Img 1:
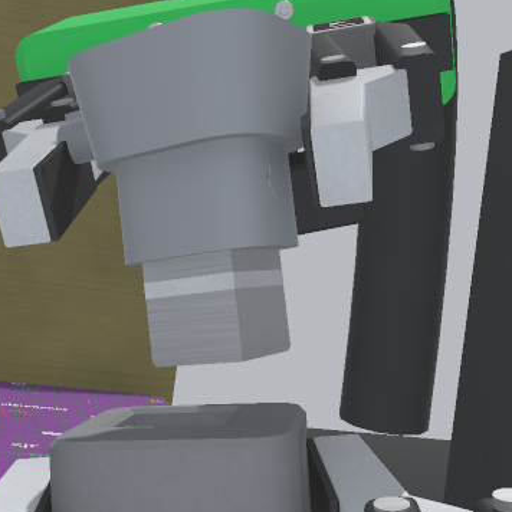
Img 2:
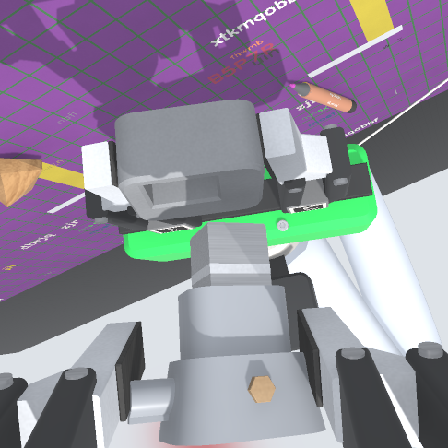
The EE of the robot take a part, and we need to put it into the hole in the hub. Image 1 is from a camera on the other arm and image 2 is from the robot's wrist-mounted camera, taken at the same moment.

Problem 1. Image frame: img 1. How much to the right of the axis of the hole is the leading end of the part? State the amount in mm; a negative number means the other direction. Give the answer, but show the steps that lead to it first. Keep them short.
Tip at (223, 358), hole at (173, 415)
Gap along the axis ≈ 10.0 mm
Pushed straight in, it lands at (226, 421)
Its miss has a component of 53.4 px right
Scale that way ≈ 6.01 px/mm
Offset = 53.4 / 6.01 = 8.9 mm
Final answer: 8.9
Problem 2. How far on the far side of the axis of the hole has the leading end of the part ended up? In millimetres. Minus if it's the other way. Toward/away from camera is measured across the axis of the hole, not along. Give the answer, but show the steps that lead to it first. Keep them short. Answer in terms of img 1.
Img 1: tip at (223, 358), hole at (173, 415)
Img 2: tip at (226, 230), hole at (182, 193)
Let g be the gap along the axis, d the offset away from img 1's camera, and s the offset to the right in img 1
s ≈ 8.9 mm
In img 1 it looks 8.5 mm out along the axis: 0.99 g + 0.15 d = 8.5
In img 2 it looks 11.5 mm out along the axis: 0.95 g - 0.32 d - 0.09 s = 11.5
Solving: g = 9.9 mm, d = -8.9 mm
Final answer: -8.9
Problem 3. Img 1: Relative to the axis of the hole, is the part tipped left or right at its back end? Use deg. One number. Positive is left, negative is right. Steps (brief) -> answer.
Tip at (223, 358)
50 mm back along its center line: (190, 57)
If it were straight, that would be at (206, 54)
The difference has a component of 16.5 px left
At about 6.03 px/mm, that's 16.5 / 6.03 = 2.7 mm
Its back end leans asin(2.7 / 50) = 3° that way, so its tip points right
Final answer: 3
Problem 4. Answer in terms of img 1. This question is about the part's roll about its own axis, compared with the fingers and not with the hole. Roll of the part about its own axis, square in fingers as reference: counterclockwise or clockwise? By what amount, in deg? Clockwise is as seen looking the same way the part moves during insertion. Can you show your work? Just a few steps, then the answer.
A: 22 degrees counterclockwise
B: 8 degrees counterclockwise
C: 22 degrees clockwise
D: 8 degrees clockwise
Across its tip, its midline runs from (183, 361) to (266, 356)
Square in the fingers, that would run from (176, 363) to (271, 354)
So it's rolled about 22° clockwise
Final answer: C
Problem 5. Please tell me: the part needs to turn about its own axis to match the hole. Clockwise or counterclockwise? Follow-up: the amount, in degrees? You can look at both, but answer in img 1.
Counterclockwise, 22 degrees
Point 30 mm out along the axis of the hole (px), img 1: (164, 241)
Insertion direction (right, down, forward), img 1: [0.05, 1.00, -0.06]
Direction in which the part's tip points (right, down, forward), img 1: [0.11, 0.99, -0.08]
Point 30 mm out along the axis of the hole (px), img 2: (194, 306)
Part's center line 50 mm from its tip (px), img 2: (240, 430)
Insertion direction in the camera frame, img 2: [-0.13, -0.93, 0.36]
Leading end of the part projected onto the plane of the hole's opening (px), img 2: (222, 196)
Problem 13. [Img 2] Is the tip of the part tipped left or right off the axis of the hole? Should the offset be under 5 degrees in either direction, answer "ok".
ok
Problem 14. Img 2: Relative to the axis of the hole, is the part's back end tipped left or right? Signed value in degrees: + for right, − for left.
-3
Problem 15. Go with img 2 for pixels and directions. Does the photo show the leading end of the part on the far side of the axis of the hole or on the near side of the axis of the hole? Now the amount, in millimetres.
Far side, 6.7 mm
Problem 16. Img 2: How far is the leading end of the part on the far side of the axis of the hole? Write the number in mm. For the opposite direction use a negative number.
6.7
